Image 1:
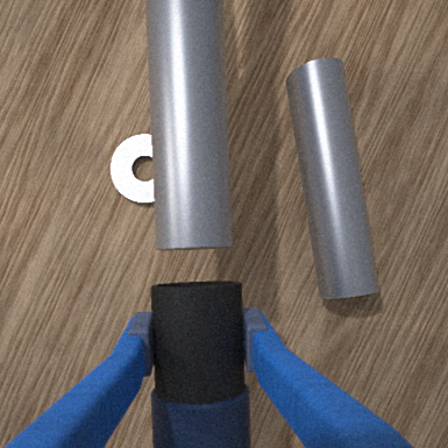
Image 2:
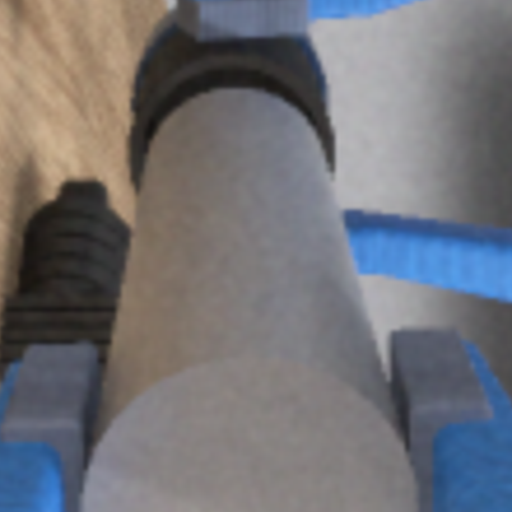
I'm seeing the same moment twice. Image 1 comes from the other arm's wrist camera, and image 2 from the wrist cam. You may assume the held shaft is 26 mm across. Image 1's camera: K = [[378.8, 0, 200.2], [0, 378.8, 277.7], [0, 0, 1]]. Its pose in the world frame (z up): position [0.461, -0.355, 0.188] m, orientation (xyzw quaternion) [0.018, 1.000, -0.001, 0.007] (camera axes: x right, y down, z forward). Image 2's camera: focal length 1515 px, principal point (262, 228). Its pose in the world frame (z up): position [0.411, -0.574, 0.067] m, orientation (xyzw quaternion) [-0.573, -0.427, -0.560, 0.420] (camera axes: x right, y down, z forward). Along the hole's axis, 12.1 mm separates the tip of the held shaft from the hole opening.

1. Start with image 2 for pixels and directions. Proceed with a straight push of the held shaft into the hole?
Yes. It's lined up and straight, so guide it straight in.
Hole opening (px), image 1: (196, 283)
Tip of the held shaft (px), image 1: (194, 248)
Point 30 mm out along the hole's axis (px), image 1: (192, 196)
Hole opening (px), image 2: (231, 155)
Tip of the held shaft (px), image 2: (235, 177)
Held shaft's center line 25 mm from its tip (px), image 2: (238, 227)
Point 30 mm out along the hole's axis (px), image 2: (233, 210)
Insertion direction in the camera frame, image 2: [-0.03, -0.28, 0.96]
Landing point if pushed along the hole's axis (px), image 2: (235, 157)
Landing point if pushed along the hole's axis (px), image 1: (195, 283)
